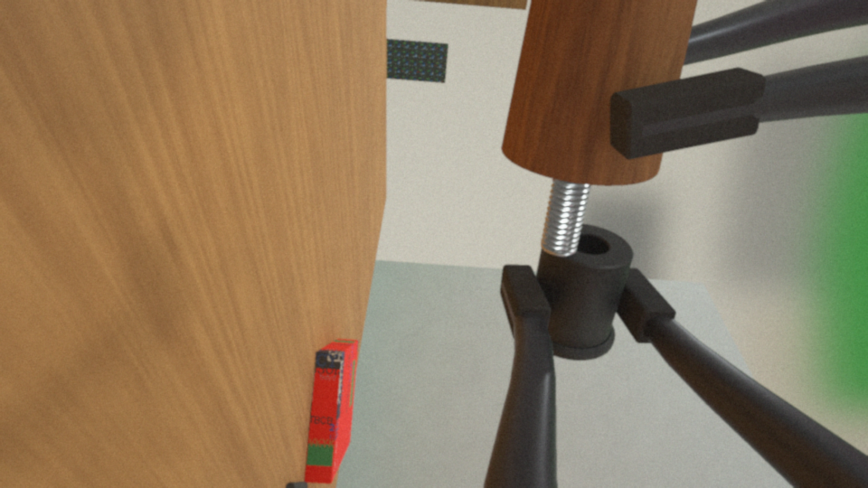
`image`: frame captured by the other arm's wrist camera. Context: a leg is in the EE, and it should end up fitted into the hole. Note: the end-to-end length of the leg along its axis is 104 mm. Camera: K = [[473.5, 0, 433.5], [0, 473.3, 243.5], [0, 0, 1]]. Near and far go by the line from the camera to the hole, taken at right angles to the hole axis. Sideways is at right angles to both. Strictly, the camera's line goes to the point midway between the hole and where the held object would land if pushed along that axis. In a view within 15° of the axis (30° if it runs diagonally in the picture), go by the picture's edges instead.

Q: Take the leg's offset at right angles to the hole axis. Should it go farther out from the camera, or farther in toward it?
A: Farther out from the camera, 5 mm.
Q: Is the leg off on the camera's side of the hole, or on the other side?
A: the camera's side
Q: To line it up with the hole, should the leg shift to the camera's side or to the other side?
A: the other side
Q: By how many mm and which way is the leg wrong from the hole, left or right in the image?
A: 6 mm left
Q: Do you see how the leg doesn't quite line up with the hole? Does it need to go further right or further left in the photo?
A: It needs to go further right.
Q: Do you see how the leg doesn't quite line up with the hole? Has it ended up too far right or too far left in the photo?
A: It's ended up too far left.
